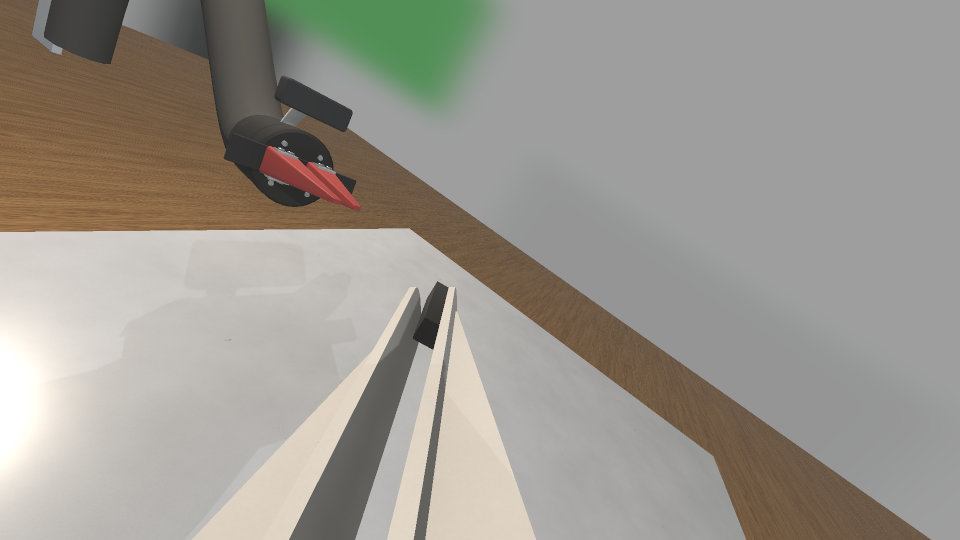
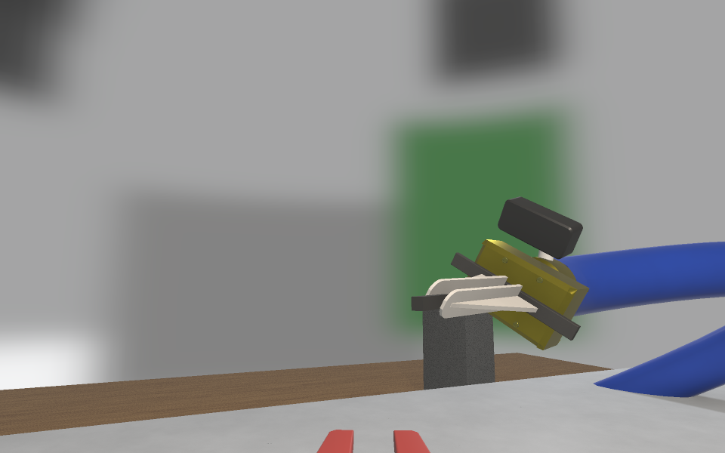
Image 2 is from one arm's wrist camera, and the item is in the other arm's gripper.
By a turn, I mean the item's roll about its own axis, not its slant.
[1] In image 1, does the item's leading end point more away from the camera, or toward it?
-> away

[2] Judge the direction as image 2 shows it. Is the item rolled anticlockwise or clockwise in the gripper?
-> anticlockwise

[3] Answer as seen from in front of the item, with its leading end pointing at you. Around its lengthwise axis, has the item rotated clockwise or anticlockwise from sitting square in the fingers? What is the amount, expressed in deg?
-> anticlockwise, 31°

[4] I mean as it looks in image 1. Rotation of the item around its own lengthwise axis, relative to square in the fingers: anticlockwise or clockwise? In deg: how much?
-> clockwise, 31°

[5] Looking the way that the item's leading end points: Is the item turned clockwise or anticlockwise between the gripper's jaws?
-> clockwise
